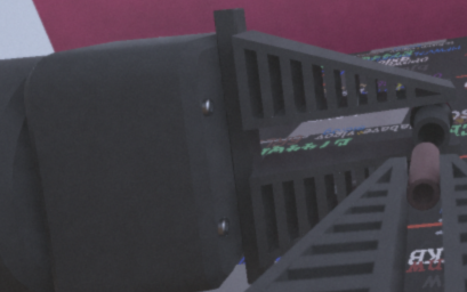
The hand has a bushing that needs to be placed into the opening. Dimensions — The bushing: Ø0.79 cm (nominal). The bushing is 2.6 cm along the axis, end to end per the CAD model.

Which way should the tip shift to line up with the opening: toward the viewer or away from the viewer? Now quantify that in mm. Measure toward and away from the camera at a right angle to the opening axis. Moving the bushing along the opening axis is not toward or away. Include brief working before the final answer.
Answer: Tip at (425, 156), opening at (431, 135)
Gap along the axis ≈ 8.7 mm
Pushed straight in, it lands at (426, 145)
Its miss has a component of 10.0 px away from the viewer
Scale that way ≈ 3.23 px/mm
Offset = 10.0 / 3.23 = 3.1 mm
Answer: toward, 3.1 mm

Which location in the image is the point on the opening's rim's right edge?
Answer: (444, 135)

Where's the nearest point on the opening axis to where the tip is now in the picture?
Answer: (431, 145)
